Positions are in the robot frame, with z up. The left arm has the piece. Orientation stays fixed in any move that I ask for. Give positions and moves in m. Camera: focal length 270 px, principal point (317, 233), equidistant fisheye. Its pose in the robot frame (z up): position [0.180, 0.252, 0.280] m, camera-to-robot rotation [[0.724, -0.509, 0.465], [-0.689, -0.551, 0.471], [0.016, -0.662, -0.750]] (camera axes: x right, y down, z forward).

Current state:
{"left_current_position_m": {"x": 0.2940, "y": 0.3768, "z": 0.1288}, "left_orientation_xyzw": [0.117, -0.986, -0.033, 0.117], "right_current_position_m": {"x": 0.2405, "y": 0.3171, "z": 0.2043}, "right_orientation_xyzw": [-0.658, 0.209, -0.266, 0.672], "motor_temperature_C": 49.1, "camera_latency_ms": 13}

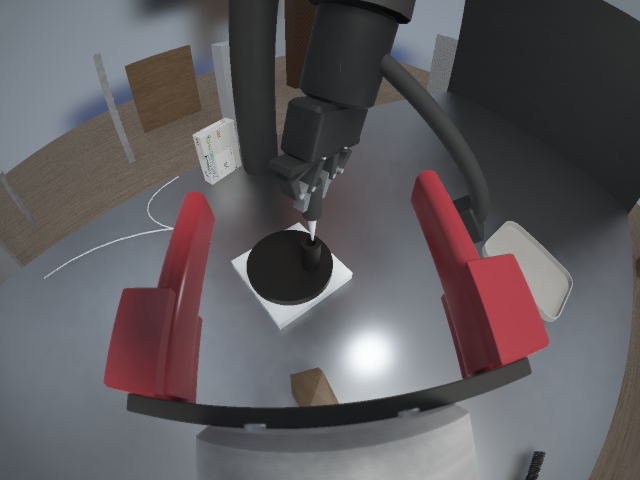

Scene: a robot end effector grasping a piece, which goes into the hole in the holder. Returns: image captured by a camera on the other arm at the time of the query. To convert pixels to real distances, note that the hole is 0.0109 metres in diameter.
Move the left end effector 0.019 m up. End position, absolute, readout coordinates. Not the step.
{"x": 0.2940, "y": 0.3768, "z": 0.1478}
